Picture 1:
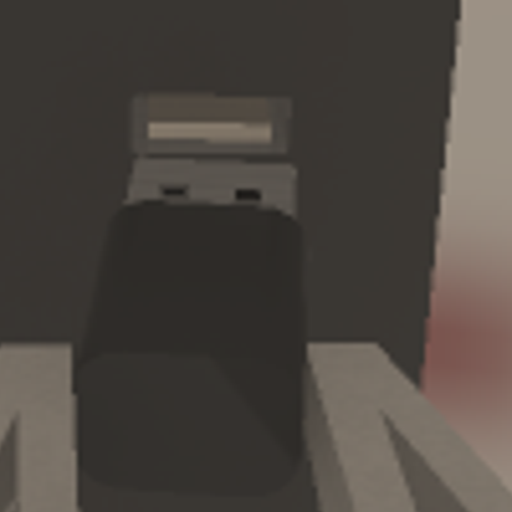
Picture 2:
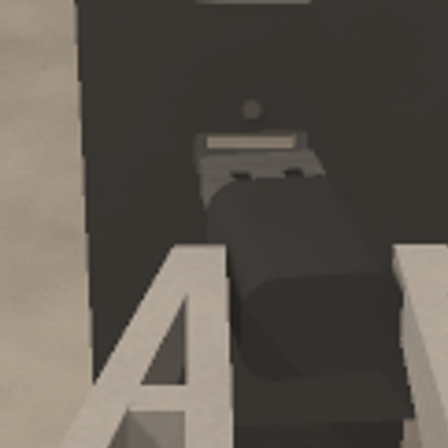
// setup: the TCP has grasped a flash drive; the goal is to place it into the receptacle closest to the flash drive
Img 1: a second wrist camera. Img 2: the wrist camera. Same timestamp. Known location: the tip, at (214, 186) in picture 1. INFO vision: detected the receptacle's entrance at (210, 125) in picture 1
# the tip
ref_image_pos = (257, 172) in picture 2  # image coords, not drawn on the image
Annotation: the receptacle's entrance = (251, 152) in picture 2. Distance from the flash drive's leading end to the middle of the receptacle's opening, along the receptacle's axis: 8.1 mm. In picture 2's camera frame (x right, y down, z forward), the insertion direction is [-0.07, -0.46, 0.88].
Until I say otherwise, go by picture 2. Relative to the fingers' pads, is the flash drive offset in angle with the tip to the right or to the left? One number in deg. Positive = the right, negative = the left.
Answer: -8
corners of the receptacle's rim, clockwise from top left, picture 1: (131, 94), (291, 96), (288, 154), (130, 152)
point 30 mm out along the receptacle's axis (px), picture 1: (230, 309)
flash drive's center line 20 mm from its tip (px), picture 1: (198, 321)
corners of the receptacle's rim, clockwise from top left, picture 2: (195, 133), (307, 131), (306, 171), (195, 174)
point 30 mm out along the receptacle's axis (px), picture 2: (274, 289)
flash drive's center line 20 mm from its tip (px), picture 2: (294, 259)
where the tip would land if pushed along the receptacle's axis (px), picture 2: (251, 140)
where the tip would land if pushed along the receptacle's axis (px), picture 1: (209, 142)
